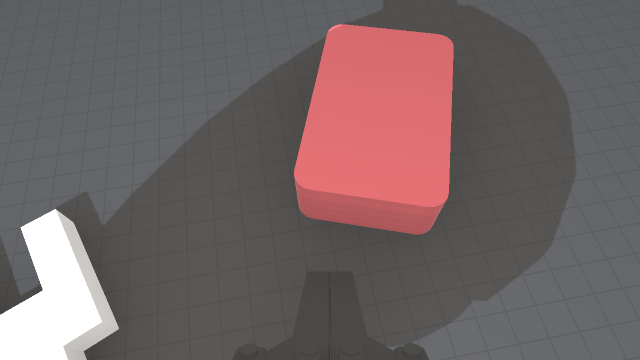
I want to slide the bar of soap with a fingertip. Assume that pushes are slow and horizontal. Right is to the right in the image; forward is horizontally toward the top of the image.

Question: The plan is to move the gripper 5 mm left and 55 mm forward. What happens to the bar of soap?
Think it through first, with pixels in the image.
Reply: The push goes from (329, 295) to (317, 168).
In the image, it goes mostly up.
The center of mass is at (377, 122).
The push's line passes left of the center of mass.
Pushing up, left of the center of mass, turns it clockwise.
Answer: It slides, and turns clockwise by about 15° (seen from above).
